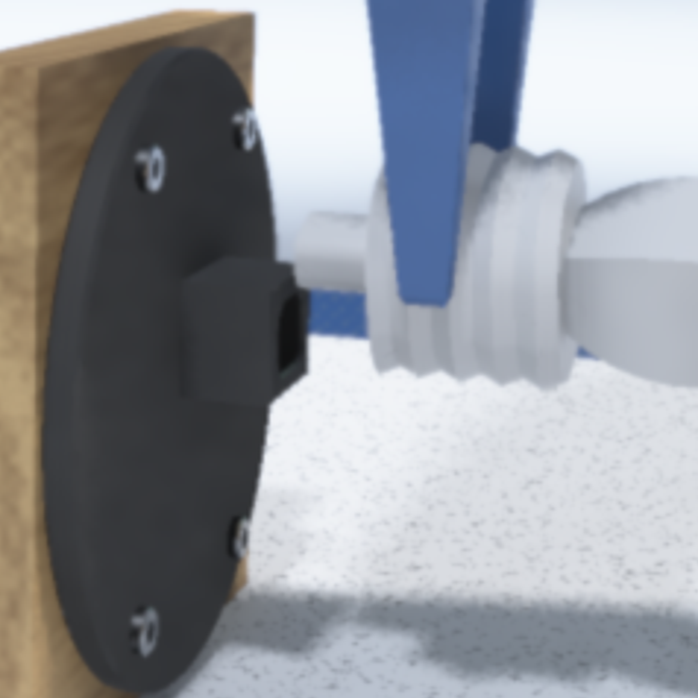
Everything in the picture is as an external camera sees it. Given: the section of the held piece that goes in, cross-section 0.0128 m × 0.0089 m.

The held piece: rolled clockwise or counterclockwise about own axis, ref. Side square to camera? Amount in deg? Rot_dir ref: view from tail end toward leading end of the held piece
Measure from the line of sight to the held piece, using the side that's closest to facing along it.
Counterclockwise, 28°
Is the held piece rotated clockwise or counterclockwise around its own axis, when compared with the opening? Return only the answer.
Counterclockwise
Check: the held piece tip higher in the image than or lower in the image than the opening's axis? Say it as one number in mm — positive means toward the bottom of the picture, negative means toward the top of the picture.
-12.9
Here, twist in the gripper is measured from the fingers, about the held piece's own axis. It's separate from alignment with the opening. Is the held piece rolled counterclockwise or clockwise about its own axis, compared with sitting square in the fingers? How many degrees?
Counterclockwise, 18°
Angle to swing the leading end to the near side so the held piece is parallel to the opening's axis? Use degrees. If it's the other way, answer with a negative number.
-1
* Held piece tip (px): [304, 248]
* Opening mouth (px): [291, 333]
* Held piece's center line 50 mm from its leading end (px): [644, 275]
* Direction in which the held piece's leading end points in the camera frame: [-0.93, -0.03, 0.36]
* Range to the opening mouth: 35.2 cm
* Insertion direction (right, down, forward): [-0.93, -0.03, 0.38]
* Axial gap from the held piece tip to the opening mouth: 1.4 mm
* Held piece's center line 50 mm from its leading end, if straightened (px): [643, 276]
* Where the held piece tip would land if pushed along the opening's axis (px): [295, 247]
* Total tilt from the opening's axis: 1°
